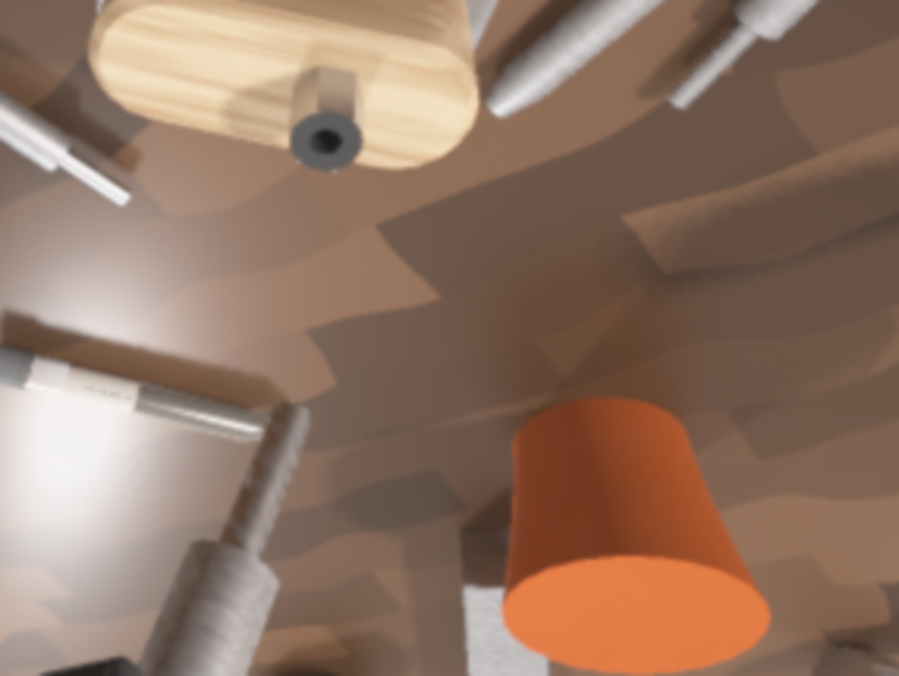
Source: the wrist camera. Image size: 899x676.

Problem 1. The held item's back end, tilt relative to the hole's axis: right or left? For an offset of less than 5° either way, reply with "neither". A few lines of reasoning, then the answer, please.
Tip at (294, 409)
20 mm back along its center line: (224, 587)
If it were straight, that would be at (281, 594)
The difference has a component of 59.0 px left
At about 11.66 px/mm, that's 59.0 / 11.66 = 5.1 mm
Its back end leans asin(5.1 / 20) = 15° that way, so its tip points right
So: left
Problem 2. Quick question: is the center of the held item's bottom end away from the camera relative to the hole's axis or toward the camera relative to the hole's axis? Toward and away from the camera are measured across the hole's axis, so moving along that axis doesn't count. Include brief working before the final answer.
Tip at (294, 409), hole at (325, 141)
Gap along the axis ≈ 52.1 mm
Pushed straight in, it lands at (316, 103)
Its miss has a component of 38.1 px toward the camera
Scale that way ≈ 5.94 px/mm
Offset = 38.1 / 5.94 = 6.4 mm
So: toward
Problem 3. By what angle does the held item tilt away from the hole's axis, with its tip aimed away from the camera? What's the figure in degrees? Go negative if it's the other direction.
-4
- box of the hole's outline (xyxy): [309, 129, 342, 154]
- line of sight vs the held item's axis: 58°
